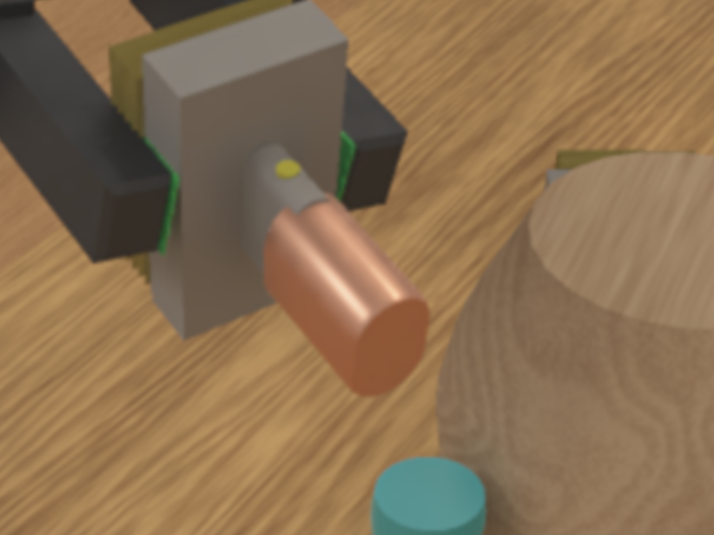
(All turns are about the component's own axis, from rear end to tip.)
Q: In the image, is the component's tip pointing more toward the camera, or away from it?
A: Toward

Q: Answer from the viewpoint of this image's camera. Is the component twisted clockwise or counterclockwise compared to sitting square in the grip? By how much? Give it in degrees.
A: Counterclockwise, 11°

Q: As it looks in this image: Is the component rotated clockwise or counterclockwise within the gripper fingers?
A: Counterclockwise

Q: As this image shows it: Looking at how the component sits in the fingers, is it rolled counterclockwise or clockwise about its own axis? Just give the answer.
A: Counterclockwise
